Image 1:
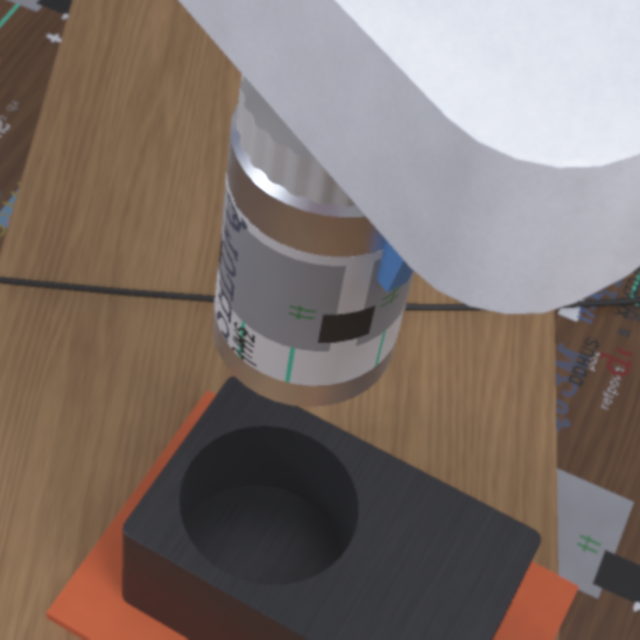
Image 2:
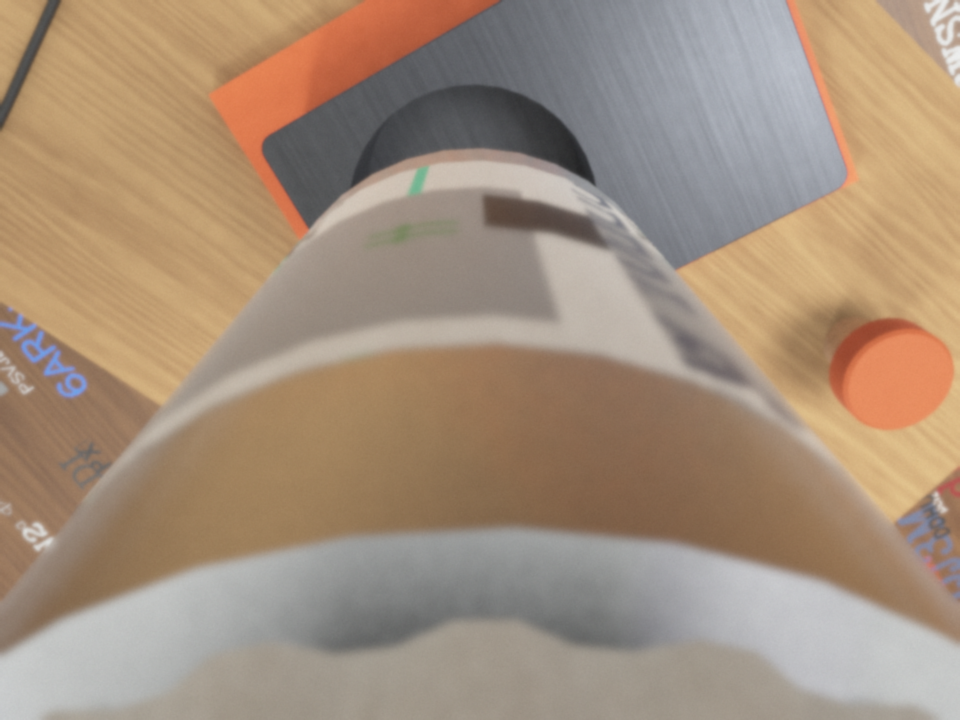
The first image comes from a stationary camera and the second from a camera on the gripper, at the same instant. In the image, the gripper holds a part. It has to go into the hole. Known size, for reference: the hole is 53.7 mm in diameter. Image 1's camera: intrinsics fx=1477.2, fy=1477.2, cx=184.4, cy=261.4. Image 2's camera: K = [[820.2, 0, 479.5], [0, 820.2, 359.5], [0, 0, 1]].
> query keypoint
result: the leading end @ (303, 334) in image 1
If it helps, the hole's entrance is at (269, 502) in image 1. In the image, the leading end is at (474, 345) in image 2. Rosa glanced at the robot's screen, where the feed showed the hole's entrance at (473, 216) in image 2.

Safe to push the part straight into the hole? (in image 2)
Yes. It's lined up and straight, so guide it straight in.
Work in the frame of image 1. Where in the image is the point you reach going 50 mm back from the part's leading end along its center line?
(325, 206)
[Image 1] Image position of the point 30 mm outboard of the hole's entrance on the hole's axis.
(277, 449)
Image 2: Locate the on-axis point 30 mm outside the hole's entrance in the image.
(474, 250)
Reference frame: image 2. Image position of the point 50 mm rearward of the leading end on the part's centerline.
(477, 633)
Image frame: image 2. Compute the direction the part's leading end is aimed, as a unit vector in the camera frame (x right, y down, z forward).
[-0.01, -0.37, 0.93]
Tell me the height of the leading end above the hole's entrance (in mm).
84 mm
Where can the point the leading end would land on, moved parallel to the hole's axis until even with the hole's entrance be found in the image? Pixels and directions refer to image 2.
(473, 206)
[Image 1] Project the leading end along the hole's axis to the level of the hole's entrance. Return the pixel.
(274, 499)
